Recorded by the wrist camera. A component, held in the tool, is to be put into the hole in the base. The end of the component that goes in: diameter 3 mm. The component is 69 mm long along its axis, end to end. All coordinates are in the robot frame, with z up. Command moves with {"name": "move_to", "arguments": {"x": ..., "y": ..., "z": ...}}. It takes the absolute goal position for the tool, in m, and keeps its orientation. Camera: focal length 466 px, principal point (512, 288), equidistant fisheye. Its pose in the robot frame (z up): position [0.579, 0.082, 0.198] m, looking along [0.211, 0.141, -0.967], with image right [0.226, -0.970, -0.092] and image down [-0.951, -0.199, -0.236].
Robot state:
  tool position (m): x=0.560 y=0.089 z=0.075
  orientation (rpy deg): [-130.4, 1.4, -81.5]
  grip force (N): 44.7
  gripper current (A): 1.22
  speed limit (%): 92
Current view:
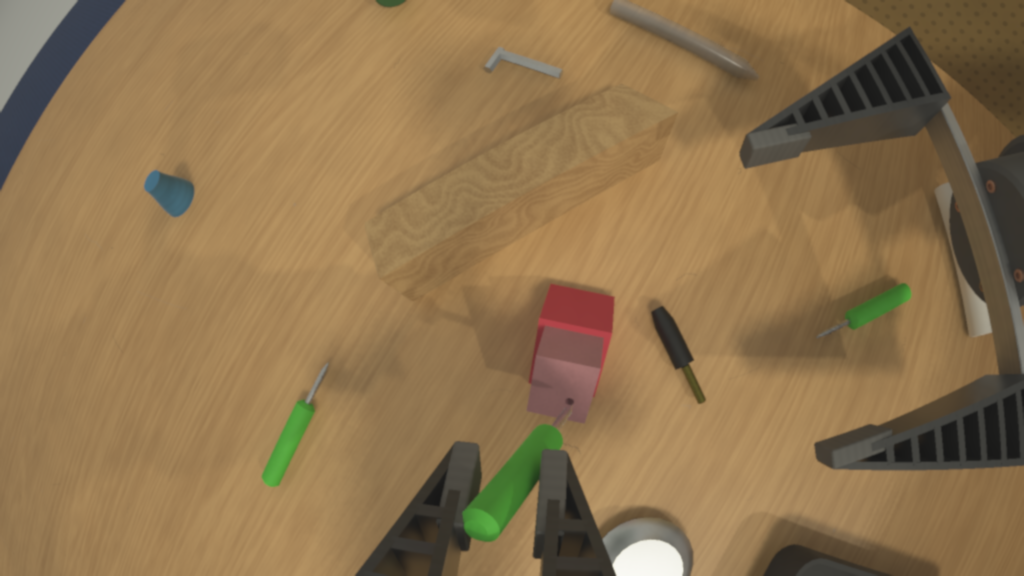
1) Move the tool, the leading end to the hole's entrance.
{"name": "move_to", "arguments": {"x": 0.561, "y": 0.090, "z": 0.064}}
